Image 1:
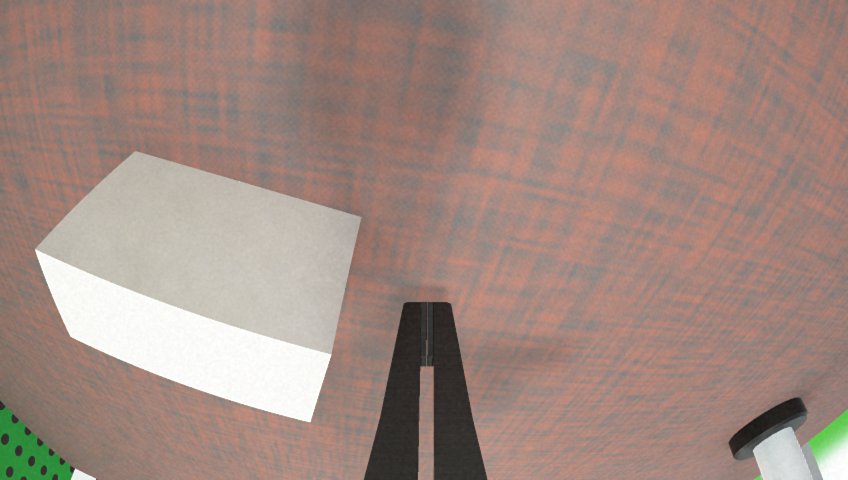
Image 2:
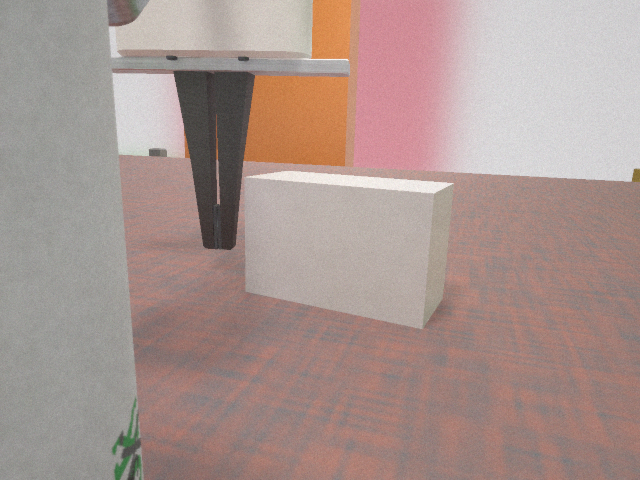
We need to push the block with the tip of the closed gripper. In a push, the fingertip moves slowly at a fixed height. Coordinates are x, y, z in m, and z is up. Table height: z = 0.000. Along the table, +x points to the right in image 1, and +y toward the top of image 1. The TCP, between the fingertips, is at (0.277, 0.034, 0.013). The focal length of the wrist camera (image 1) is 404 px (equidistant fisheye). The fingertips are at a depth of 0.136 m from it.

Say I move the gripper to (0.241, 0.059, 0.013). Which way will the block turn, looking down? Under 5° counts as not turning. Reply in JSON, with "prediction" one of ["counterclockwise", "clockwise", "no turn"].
{"prediction": "counterclockwise"}

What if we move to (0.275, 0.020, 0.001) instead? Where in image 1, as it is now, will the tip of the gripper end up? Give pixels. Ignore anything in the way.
(423, 310)
